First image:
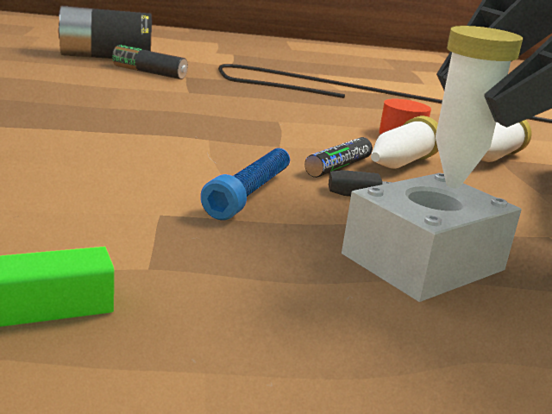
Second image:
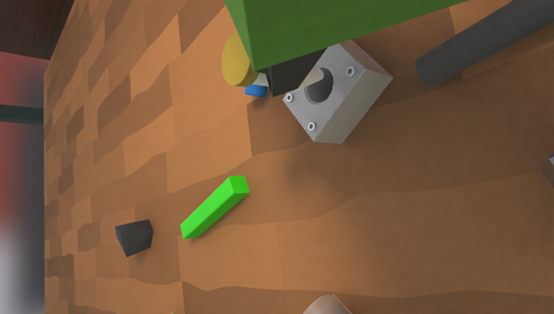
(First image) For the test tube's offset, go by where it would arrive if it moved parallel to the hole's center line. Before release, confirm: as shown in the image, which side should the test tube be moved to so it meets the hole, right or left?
Left

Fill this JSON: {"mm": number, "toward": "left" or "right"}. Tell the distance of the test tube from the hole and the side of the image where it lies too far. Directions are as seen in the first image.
{"mm": 4.5, "toward": "right"}

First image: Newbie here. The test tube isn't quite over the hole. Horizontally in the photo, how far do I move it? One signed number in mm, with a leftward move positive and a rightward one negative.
+4.5 mm

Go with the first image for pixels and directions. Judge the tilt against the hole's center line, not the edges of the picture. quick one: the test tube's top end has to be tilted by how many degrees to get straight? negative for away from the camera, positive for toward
-3°

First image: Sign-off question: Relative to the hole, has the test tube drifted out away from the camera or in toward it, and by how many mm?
Out away from the camera, 4.0 mm
